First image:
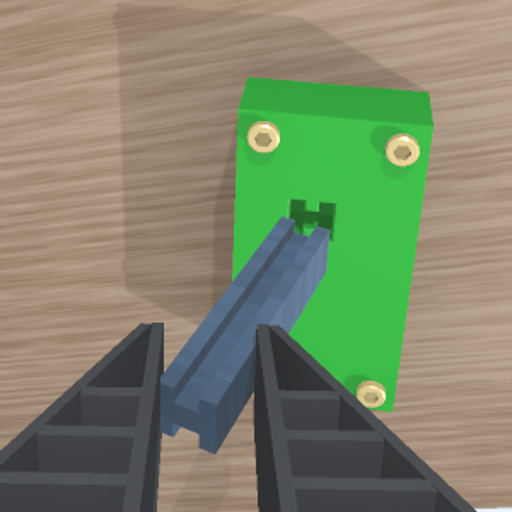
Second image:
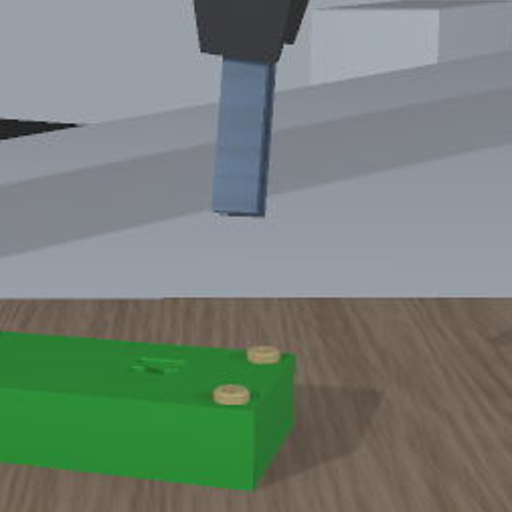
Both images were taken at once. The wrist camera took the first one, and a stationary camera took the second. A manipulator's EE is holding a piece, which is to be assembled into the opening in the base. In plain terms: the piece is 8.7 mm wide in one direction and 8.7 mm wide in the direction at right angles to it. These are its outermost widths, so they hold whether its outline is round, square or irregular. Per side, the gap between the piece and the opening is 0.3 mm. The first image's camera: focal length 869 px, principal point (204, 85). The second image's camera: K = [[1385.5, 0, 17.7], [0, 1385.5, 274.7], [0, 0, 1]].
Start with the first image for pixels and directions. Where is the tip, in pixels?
(304, 244)
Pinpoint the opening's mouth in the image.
(310, 221)
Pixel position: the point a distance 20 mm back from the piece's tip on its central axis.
(257, 313)
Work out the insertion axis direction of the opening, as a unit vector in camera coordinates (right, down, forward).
[0.17, -0.42, 0.89]
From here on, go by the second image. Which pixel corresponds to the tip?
(238, 214)
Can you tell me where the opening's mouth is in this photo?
(156, 365)
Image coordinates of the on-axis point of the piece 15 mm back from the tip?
(244, 137)
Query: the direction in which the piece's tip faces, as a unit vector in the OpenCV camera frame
[-0.08, 1.00, -0.04]
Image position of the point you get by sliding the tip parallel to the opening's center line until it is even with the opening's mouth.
(237, 372)
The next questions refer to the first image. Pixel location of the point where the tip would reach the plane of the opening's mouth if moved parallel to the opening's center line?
(314, 152)
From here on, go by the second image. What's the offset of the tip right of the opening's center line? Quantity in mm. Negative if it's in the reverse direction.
16.3
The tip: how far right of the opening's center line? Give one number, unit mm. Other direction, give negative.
16.3
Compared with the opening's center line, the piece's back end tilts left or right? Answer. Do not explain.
right
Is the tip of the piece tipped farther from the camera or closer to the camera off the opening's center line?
closer
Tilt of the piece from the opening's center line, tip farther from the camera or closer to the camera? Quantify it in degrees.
16° closer
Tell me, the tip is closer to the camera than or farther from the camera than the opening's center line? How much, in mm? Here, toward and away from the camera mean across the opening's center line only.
4.0 mm closer
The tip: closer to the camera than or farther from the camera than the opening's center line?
closer
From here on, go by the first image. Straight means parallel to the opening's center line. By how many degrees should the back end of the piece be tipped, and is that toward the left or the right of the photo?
17°, toward the right.
